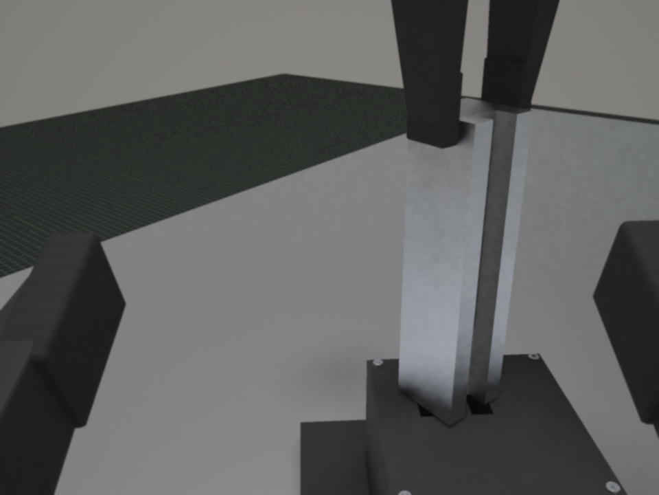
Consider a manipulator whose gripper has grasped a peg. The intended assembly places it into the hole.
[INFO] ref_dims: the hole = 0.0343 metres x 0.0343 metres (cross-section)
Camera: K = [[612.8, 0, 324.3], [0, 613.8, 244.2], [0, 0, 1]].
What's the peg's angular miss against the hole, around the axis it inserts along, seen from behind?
35 degrees counterclockwise

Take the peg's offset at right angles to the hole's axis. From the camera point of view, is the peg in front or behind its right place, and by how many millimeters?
In front, 2.3 mm

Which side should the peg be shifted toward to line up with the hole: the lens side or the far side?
the far side

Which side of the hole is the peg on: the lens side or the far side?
the lens side
